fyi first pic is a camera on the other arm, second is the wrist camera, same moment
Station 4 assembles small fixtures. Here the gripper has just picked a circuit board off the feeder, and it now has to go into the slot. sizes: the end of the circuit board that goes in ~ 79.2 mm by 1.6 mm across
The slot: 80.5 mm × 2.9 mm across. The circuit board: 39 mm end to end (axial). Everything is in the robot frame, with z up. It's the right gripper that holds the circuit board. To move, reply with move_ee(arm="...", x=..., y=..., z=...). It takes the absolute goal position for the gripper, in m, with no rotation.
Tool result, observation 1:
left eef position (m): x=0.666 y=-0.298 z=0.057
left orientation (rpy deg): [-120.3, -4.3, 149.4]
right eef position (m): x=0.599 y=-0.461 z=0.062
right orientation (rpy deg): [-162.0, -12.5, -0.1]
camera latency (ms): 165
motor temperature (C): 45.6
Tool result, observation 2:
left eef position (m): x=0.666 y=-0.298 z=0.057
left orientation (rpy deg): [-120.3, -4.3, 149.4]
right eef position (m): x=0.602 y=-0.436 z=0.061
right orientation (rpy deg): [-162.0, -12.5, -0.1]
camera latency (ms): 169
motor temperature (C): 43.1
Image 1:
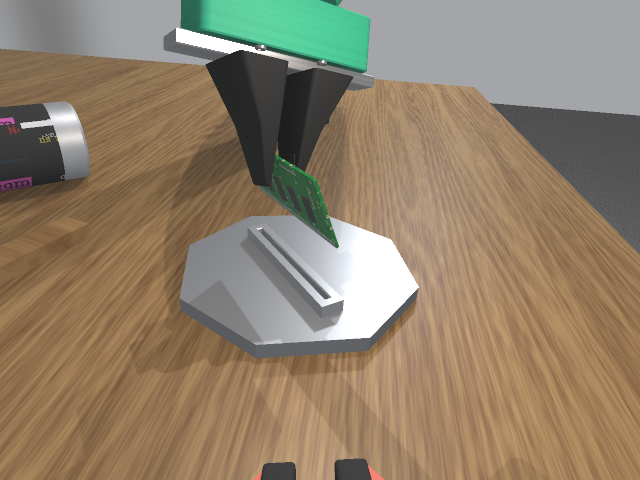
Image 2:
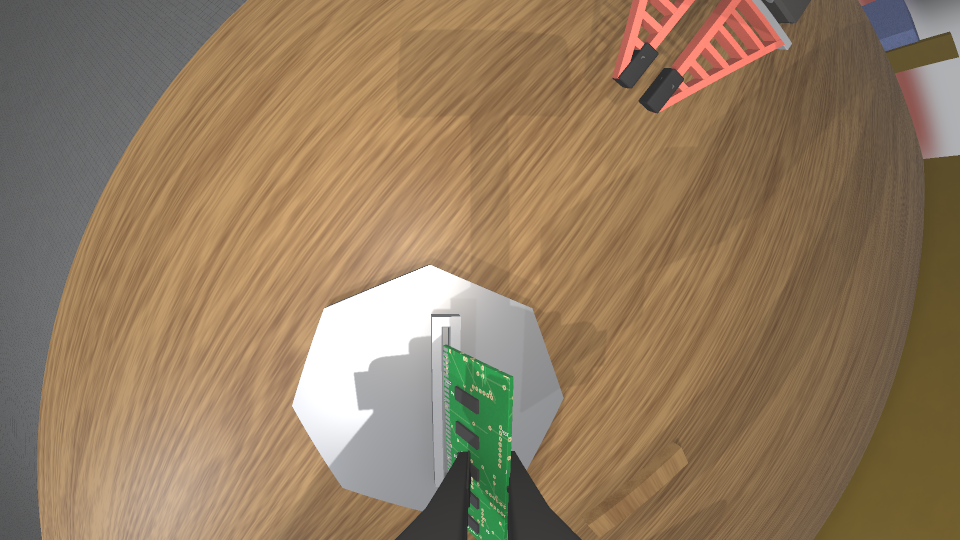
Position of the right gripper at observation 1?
x=0.599 y=-0.461 z=0.062
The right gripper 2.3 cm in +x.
move_ee(arm="right", x=0.625, y=-0.436, z=0.061)
